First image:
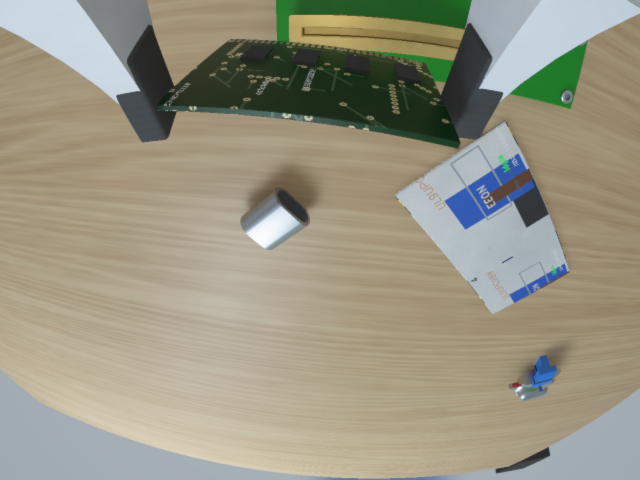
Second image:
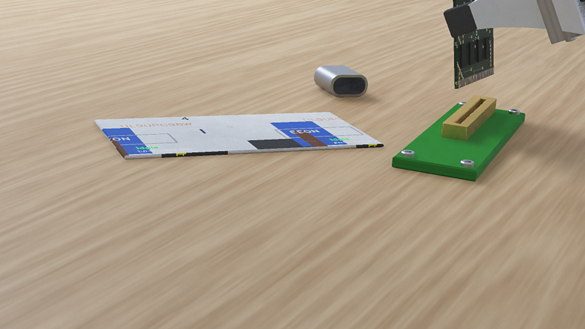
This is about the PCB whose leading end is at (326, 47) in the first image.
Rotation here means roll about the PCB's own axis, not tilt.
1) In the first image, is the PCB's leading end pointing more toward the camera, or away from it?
away
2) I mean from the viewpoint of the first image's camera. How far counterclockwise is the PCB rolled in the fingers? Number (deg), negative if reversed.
-5
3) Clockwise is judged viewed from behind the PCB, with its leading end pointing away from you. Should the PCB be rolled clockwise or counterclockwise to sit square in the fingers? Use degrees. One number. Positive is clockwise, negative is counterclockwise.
-5
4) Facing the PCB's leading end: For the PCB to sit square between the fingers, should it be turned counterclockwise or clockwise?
clockwise
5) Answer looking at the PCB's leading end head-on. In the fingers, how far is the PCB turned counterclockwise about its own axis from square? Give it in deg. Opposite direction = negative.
5
